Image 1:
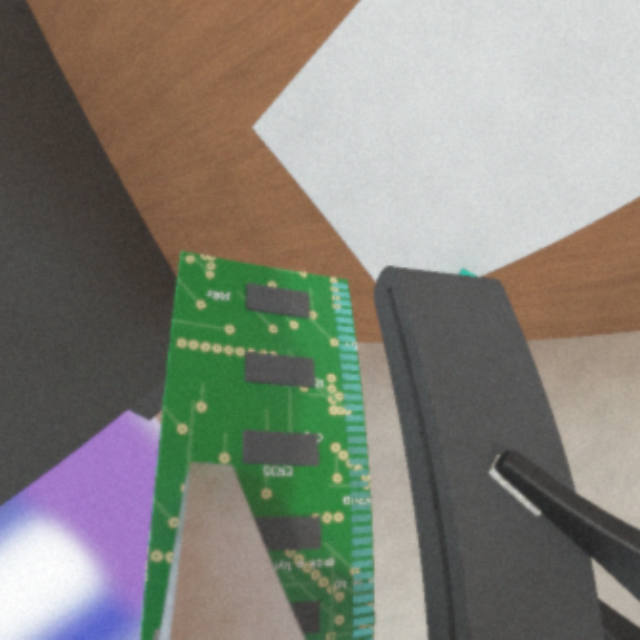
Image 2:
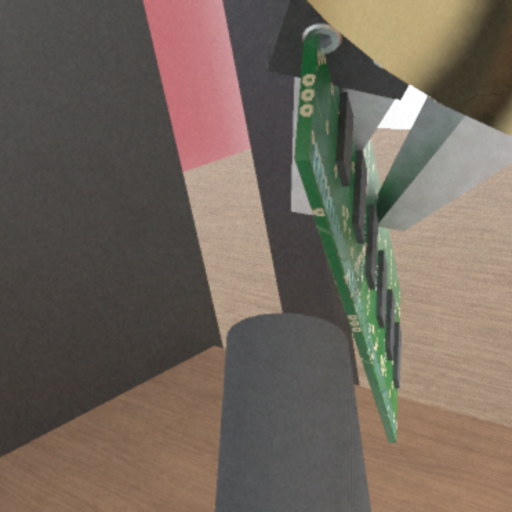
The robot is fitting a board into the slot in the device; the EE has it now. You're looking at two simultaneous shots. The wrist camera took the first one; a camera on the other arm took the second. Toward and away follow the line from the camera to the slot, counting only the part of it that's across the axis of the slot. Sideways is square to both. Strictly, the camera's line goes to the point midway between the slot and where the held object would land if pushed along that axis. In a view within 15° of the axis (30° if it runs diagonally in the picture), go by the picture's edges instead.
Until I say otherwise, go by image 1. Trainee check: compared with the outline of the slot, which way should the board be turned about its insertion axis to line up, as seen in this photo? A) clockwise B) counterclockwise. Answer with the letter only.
B
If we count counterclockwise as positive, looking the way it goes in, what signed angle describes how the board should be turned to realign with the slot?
5°
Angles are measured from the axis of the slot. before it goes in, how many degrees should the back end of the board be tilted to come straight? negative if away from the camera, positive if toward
-2°
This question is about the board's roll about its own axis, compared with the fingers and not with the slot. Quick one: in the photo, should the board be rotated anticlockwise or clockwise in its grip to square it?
It should be rotated anticlockwise in its grip.
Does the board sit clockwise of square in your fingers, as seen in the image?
Yes
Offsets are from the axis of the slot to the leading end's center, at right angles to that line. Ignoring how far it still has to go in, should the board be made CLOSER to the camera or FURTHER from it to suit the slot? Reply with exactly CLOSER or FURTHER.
FURTHER
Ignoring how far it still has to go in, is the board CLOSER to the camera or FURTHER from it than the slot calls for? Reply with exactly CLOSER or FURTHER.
CLOSER
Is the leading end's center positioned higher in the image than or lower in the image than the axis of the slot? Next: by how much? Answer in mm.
lower, 5.6 mm
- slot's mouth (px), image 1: (431, 477)
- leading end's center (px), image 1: (370, 514)
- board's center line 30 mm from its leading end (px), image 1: (187, 514)
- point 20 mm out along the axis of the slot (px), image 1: (339, 485)
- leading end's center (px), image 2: (361, 347)
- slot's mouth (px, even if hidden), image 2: (333, 465)
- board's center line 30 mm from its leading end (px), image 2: (369, 183)
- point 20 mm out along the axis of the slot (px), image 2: (335, 348)
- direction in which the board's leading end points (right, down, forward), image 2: [-0.04, 0.94, -0.34]
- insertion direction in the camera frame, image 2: [-0.01, 0.94, -0.35]
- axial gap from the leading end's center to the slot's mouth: 17.2 mm
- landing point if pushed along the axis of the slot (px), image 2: (360, 452)
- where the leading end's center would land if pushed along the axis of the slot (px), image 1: (451, 503)
